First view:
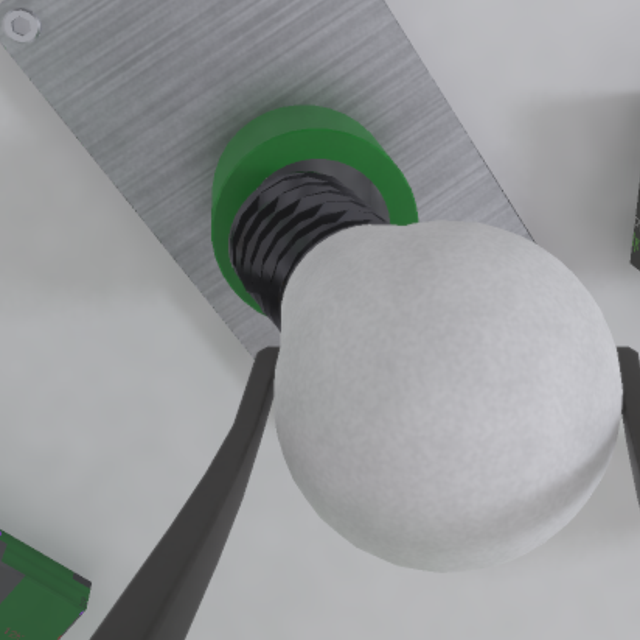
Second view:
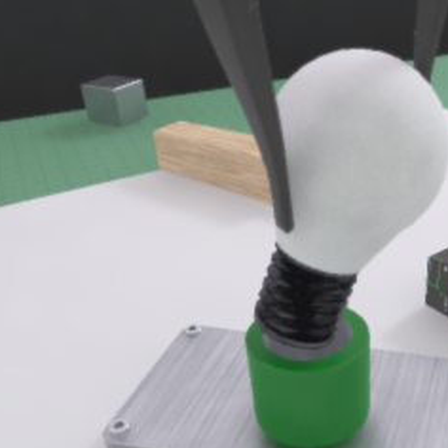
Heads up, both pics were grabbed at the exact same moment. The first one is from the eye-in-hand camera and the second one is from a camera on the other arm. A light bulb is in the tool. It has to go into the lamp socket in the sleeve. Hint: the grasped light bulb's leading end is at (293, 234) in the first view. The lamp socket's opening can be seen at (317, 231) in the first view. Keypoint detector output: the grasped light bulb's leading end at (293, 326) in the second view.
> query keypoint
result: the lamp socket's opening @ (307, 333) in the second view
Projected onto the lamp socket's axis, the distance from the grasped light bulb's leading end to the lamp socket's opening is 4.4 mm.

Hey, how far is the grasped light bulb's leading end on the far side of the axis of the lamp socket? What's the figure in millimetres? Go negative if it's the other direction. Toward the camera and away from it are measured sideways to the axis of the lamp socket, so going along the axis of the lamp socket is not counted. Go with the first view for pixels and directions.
-1.9
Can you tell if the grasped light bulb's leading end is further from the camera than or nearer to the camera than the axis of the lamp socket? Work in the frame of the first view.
Nearer
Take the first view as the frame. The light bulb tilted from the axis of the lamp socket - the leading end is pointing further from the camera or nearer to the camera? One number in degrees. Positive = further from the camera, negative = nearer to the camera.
-15
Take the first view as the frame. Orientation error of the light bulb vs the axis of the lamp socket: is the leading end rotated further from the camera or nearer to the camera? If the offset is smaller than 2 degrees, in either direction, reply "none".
Nearer
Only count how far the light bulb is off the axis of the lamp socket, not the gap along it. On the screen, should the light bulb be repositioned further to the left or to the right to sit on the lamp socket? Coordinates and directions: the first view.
It should be repositioned further to the right.
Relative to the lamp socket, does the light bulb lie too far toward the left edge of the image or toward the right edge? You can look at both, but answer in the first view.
It lies too far toward the left edge.
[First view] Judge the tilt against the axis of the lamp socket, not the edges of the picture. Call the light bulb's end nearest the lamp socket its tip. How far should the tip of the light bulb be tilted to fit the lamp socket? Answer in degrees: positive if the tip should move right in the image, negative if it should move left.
+15°
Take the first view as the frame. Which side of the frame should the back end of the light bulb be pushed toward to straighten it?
Left
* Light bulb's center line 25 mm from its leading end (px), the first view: (354, 295)
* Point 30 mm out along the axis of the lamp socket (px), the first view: (334, 280)
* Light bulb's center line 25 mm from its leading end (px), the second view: (319, 253)
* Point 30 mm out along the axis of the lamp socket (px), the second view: (301, 246)
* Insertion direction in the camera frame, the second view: [0.03, 0.81, 0.58]
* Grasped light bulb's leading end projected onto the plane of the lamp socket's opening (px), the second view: (294, 338)
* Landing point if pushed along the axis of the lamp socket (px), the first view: (292, 228)
